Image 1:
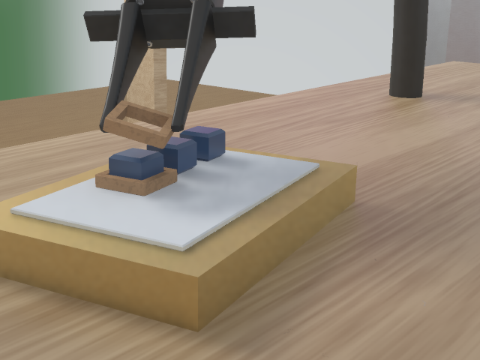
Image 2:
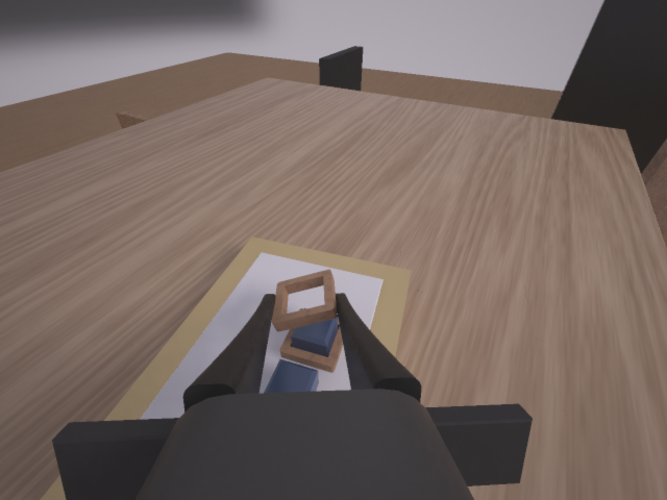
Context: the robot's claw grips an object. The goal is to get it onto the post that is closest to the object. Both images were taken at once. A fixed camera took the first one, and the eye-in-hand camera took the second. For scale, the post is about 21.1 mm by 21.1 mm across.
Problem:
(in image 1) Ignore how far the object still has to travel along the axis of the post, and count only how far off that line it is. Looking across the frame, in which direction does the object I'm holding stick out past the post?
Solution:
To the right.
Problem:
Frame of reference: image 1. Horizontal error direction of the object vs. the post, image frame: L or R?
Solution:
R
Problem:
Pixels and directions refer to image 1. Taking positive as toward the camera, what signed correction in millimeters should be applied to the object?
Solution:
-4.8 mm
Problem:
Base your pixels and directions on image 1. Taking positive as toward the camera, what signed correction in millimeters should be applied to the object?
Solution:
-4.8 mm
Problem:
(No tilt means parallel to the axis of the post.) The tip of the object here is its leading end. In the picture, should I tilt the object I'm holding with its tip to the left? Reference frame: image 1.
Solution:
No
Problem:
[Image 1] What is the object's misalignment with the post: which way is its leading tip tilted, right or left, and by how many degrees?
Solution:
Left, 13 degrees
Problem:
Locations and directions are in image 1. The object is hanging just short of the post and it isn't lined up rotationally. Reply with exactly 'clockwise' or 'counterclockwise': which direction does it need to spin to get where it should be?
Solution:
clockwise
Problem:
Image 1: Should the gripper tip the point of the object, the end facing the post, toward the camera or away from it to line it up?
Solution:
Toward the camera
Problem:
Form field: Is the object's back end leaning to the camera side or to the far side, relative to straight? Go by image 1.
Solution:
The back end leans 11° to the camera side.
